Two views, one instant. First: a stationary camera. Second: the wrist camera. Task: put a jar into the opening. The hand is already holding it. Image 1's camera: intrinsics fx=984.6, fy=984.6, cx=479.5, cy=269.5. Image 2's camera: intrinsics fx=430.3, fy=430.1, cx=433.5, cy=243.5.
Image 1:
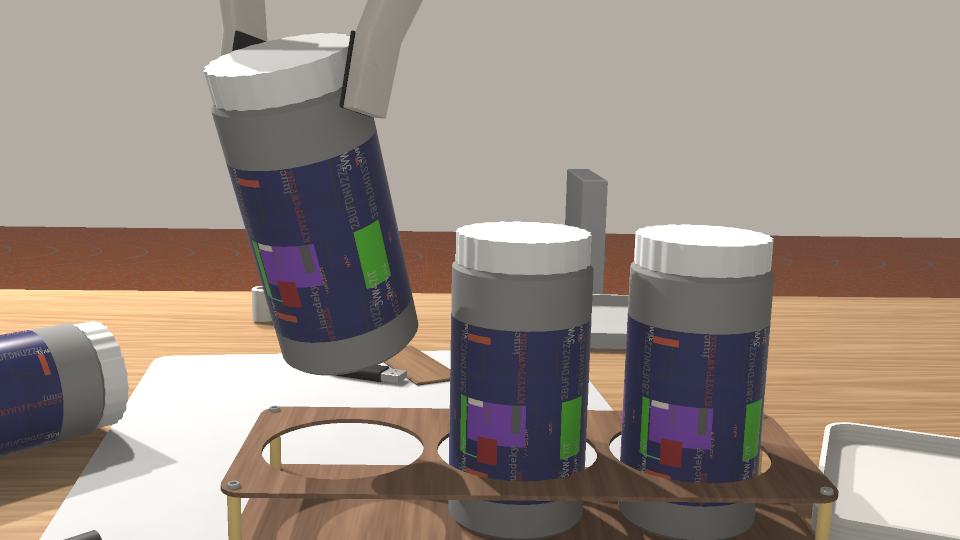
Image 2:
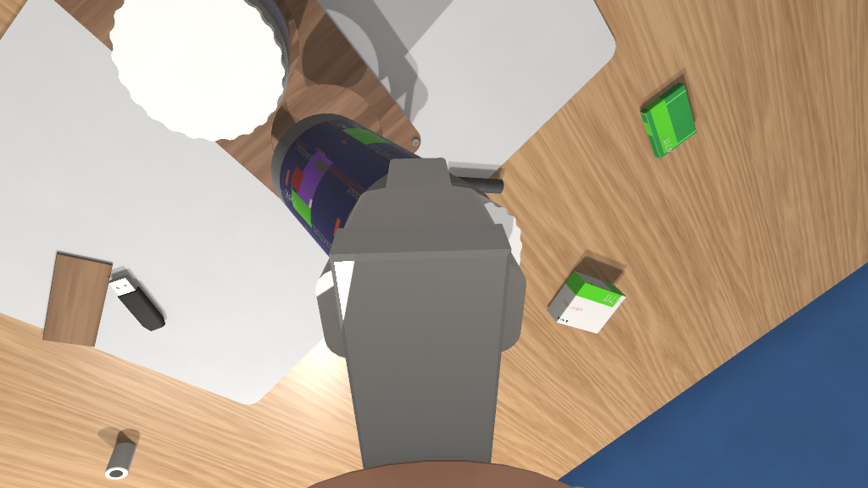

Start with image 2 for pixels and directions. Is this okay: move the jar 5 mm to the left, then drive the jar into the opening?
Not yet. That move goes the wrong way. Swing the jar's rear end 18 deg to the left, pivoting on its leading end. Move the jar 5 mm to the right. Then push it straight in.
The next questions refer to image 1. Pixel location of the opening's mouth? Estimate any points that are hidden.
[343, 446]
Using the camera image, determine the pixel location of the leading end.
[351, 339]
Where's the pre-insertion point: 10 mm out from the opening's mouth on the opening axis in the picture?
[343, 423]
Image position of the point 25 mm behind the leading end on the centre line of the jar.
[337, 286]
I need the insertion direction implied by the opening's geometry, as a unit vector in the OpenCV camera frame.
[-0.02, 0.98, 0.20]
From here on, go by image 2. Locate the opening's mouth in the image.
[329, 140]
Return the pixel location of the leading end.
[325, 167]
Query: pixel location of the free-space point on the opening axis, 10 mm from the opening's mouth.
[330, 145]
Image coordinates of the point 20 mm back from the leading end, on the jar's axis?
[340, 179]
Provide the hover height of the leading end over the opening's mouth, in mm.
45 mm
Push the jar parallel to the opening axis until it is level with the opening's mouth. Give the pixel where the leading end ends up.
[320, 141]
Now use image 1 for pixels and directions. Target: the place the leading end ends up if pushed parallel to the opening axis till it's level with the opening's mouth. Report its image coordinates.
[351, 442]
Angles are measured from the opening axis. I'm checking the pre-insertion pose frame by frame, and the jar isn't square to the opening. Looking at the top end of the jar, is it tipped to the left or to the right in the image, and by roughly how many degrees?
To the left, about 12°
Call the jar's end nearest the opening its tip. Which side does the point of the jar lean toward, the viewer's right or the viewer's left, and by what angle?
The viewer's right, 12°
